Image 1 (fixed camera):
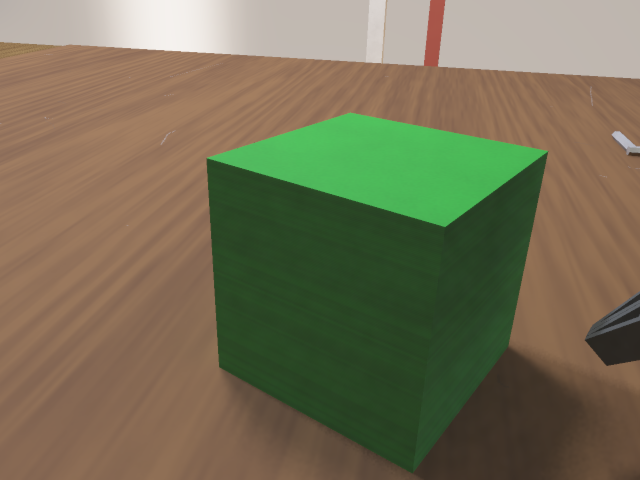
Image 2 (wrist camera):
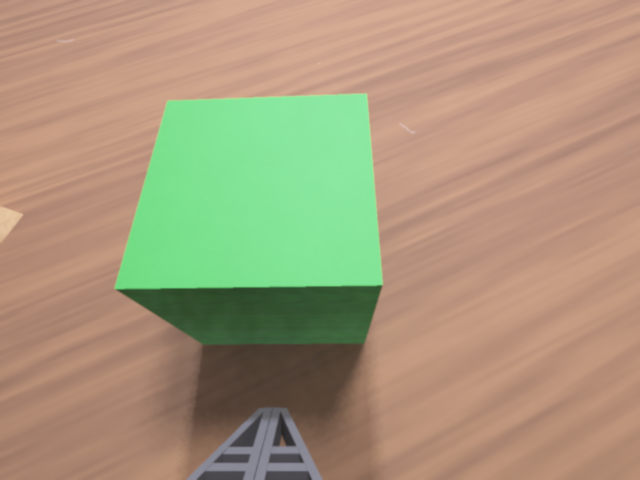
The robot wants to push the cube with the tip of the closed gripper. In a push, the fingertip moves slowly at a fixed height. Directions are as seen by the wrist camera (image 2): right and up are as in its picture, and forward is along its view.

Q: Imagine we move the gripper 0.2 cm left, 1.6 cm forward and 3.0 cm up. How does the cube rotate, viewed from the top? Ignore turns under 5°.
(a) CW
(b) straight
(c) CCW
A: b

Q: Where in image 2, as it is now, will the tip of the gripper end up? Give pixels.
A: (275, 298)

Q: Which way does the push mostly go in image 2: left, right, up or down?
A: up

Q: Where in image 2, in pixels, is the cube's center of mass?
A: (275, 233)

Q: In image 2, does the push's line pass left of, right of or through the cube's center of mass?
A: Through it
